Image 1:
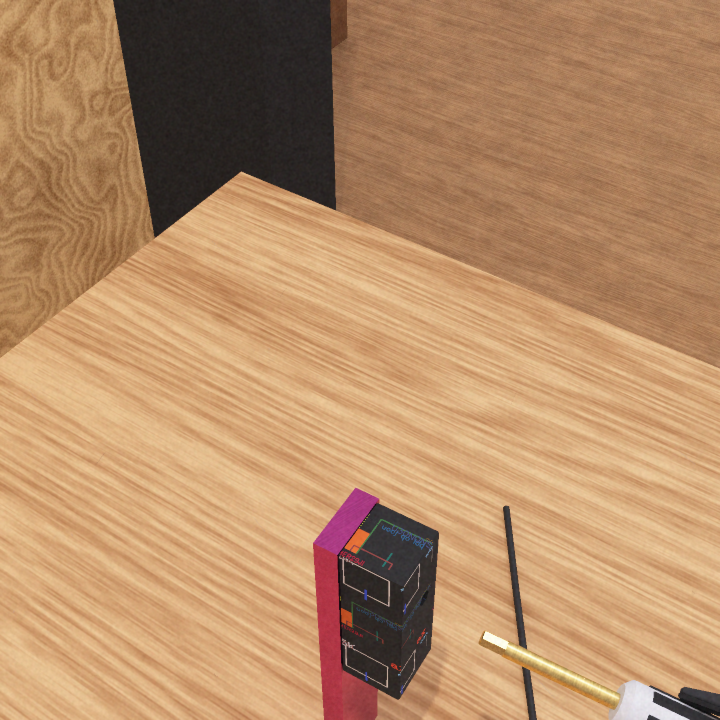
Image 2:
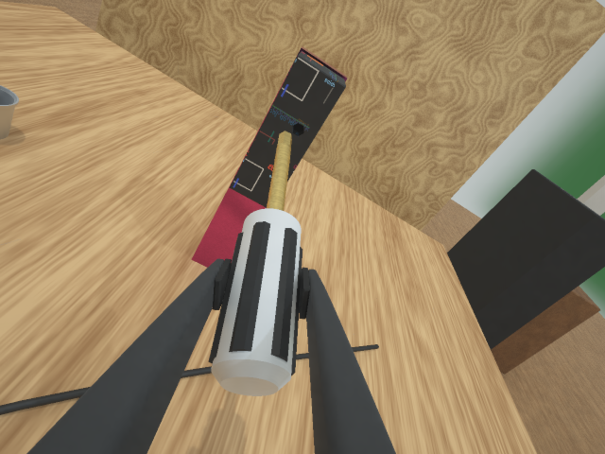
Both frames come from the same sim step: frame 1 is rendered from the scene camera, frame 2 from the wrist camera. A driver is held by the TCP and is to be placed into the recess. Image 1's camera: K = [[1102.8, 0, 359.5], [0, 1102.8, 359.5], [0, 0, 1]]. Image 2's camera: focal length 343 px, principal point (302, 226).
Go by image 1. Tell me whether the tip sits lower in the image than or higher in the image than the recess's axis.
lower
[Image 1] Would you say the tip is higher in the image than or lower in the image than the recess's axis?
lower
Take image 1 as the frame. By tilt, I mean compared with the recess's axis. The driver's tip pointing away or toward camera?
toward
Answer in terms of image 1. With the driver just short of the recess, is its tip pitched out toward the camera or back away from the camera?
Out toward the camera
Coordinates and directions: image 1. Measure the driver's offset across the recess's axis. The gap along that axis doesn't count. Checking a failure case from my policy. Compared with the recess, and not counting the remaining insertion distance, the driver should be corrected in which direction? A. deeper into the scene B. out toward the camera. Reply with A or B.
A
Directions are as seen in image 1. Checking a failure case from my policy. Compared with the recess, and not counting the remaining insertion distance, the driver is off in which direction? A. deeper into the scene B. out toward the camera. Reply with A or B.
B
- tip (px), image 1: (481, 637)
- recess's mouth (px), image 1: (424, 598)
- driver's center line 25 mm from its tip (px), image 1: (540, 665)
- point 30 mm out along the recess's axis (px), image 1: (492, 632)
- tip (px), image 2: (285, 136)
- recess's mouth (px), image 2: (298, 129)
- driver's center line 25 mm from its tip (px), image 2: (280, 169)
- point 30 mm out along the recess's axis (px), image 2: (292, 146)
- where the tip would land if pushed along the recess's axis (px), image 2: (291, 122)
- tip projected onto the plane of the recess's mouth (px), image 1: (418, 605)
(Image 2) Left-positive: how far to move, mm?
-4.8 mm
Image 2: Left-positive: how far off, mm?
4.8 mm
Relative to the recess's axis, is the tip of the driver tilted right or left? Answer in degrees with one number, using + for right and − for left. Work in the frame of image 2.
-7
